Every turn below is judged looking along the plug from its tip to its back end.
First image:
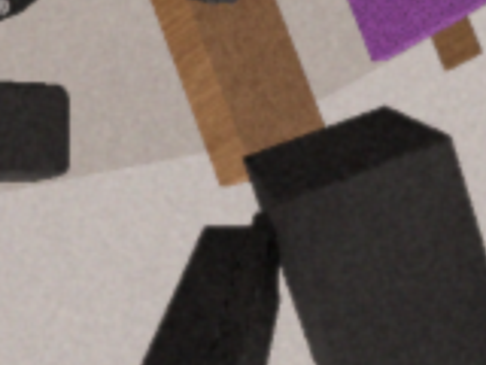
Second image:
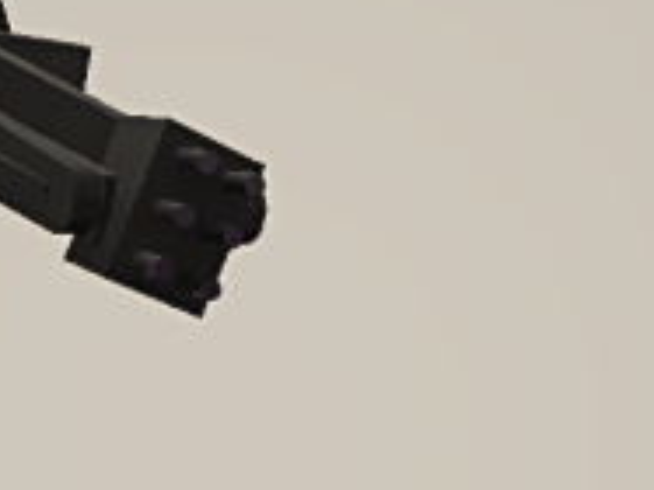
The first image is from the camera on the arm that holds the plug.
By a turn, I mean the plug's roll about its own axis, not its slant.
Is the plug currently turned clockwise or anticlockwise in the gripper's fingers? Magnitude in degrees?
18° clockwise
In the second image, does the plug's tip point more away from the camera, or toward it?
toward
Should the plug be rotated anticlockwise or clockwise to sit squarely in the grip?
anticlockwise
